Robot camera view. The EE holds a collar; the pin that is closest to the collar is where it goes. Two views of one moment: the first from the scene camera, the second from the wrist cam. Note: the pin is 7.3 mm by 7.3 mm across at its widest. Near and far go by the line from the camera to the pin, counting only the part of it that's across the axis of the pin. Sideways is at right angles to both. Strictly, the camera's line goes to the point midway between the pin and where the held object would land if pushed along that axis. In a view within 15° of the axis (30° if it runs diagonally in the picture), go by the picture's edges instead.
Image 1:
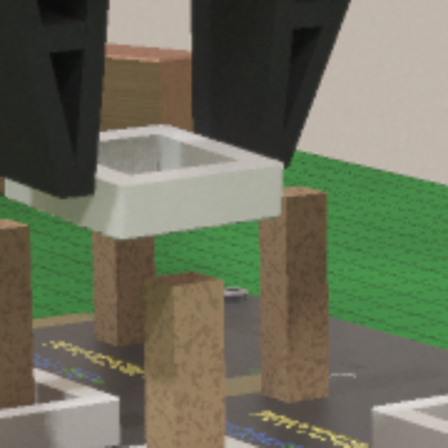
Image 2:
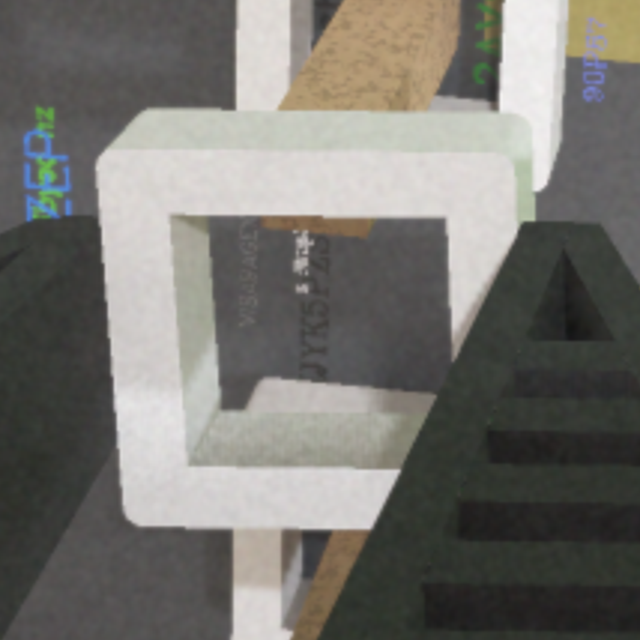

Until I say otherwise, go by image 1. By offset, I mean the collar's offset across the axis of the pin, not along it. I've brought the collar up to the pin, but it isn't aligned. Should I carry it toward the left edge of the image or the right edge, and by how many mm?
The right edge, 4.9 mm
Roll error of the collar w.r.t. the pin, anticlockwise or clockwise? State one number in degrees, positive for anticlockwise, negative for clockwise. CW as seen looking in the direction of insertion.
5
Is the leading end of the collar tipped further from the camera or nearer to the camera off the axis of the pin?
further
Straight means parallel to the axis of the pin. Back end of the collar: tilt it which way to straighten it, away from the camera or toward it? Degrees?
Away from the camera, 5°
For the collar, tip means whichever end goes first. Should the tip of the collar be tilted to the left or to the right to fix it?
The tip should be tilted to the right.
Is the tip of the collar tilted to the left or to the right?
The tip is tilted to the left.
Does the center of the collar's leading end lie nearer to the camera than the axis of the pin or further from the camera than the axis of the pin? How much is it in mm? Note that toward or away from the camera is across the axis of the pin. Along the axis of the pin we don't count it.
0.2 mm nearer
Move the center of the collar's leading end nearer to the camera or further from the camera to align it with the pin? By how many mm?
0.2 mm further
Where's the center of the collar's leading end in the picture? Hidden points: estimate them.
(142, 206)
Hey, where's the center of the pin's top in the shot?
(183, 278)
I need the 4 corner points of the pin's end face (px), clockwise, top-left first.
(142, 277), (192, 271), (223, 280), (173, 286)
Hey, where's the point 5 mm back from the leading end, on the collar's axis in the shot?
(143, 167)
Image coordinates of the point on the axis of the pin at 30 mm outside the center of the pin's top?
(178, 40)
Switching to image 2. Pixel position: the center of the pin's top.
(315, 185)
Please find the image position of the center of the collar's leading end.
(342, 293)
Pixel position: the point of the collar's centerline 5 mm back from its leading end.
(322, 330)
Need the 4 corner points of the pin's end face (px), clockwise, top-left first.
(262, 132), (370, 142), (367, 237), (261, 227)
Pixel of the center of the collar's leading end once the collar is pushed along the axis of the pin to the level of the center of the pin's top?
(376, 221)
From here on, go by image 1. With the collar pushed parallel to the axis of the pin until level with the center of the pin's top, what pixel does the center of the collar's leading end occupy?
(144, 279)
